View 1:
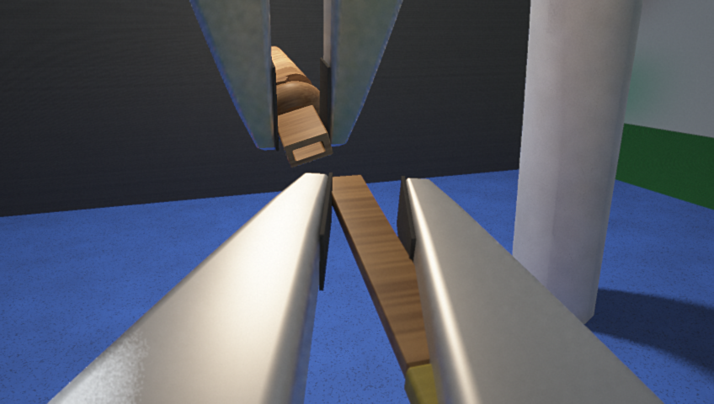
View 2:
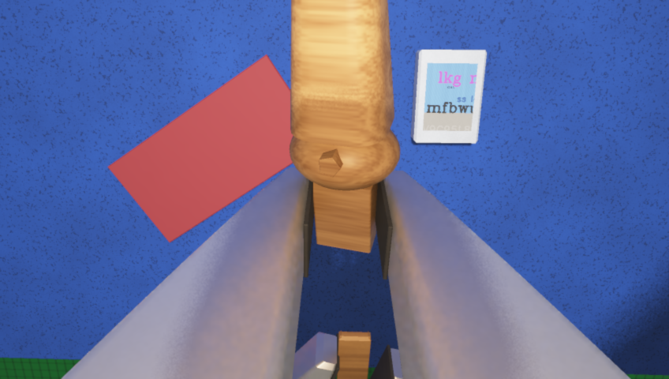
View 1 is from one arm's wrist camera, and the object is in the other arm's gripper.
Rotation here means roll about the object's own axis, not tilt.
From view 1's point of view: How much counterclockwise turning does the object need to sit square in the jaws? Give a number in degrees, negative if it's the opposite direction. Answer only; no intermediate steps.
-15
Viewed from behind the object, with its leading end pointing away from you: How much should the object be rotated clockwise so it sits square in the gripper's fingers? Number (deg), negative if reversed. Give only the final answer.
-15
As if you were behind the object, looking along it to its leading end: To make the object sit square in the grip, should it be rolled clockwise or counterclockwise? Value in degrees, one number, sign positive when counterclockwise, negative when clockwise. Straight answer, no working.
+15
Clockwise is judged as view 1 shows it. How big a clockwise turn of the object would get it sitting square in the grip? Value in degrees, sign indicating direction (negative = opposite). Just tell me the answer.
+15
